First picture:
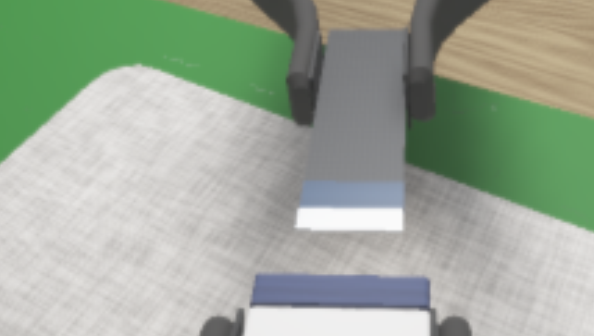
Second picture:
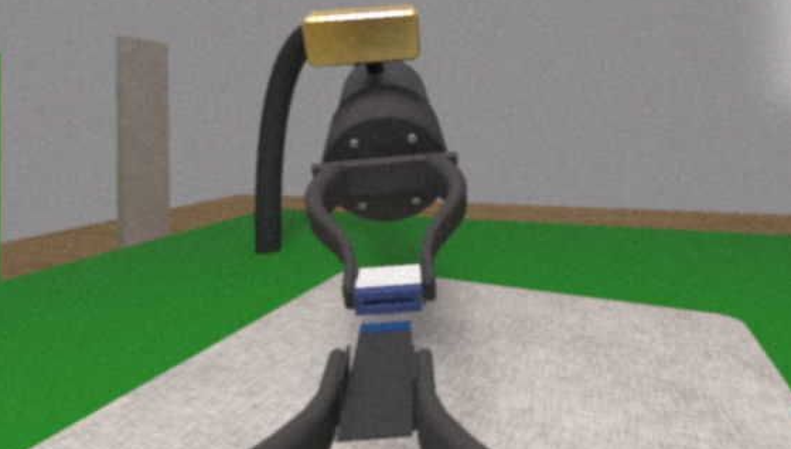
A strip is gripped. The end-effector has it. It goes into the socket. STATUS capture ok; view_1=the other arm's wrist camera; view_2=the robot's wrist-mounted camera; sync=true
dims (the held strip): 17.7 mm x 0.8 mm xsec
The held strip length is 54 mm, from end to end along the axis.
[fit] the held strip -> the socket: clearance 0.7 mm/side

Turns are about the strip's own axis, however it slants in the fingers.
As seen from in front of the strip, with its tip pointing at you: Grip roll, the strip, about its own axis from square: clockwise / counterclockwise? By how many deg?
4° clockwise
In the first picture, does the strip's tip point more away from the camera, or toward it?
Toward
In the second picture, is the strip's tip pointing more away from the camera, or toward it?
Away
